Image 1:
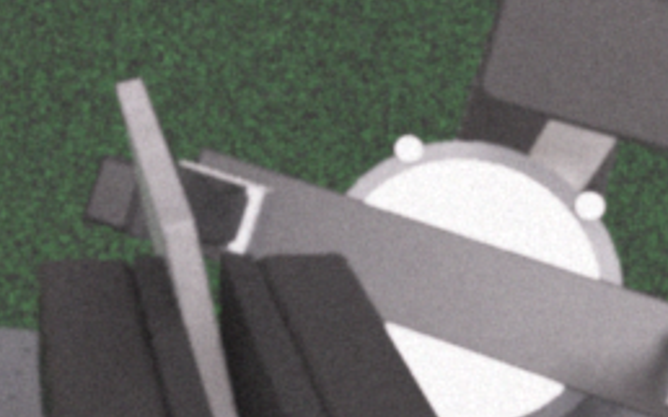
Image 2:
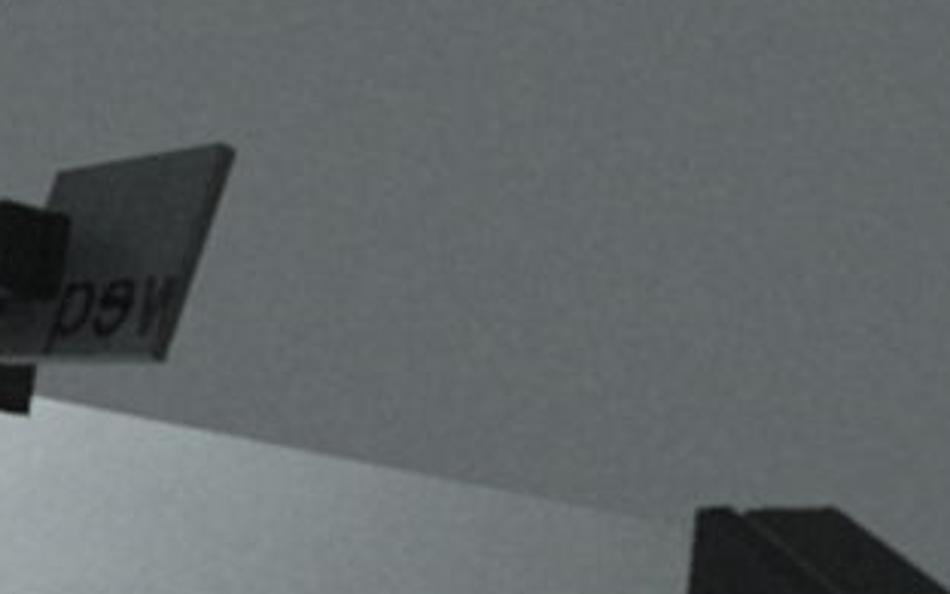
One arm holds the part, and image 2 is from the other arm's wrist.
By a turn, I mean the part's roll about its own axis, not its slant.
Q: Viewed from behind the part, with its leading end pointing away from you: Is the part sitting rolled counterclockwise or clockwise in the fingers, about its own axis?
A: counterclockwise

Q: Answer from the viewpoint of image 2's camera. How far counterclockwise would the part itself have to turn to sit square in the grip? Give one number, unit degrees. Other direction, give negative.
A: 13

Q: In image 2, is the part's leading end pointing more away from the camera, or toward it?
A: toward

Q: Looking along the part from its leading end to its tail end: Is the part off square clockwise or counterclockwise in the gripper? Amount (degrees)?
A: clockwise, 13°
